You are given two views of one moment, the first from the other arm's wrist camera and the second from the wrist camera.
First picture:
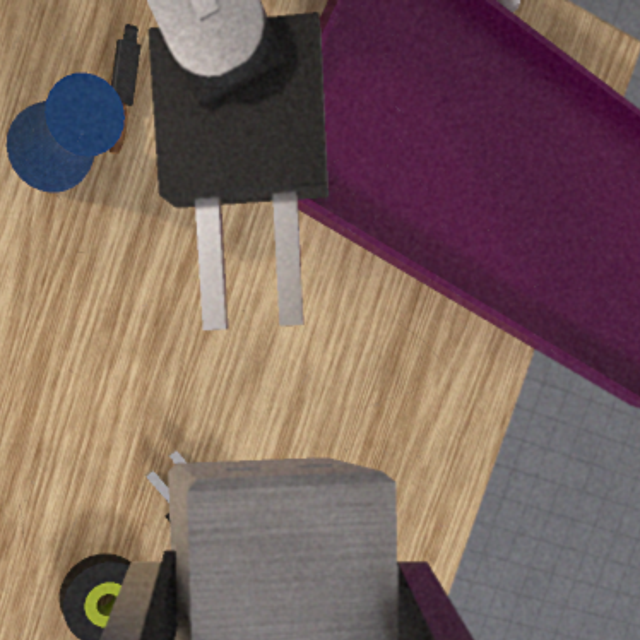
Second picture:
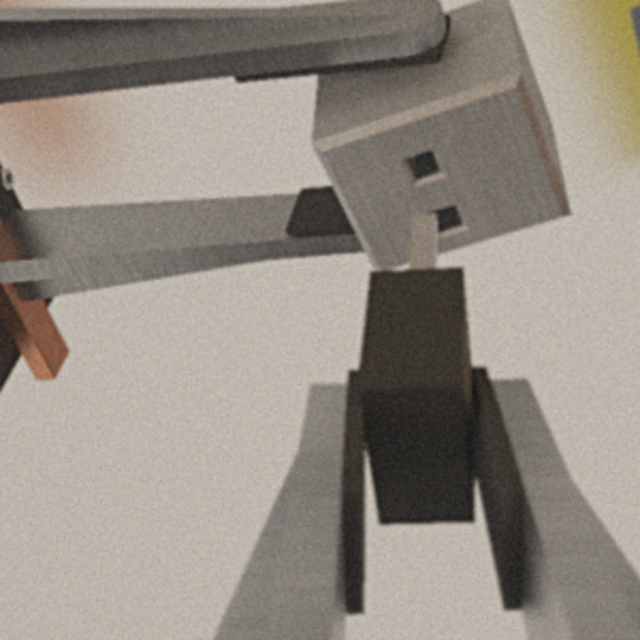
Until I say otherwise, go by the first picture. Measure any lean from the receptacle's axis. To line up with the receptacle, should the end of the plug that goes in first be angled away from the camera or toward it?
toward

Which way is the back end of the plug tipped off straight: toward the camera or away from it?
The back end is tipped toward the camera.

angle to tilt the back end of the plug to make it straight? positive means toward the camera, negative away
-3°

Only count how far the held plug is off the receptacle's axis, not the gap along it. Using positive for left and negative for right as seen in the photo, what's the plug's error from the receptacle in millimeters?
+3.9 mm

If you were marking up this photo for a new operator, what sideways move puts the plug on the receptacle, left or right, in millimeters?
Right, 3.9 mm

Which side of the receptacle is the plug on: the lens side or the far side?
the lens side

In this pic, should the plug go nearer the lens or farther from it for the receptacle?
Farther

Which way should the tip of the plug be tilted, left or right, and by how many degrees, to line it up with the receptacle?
Left, 2 degrees

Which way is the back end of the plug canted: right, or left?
It's canted left.

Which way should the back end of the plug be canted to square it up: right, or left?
It should be canted right.
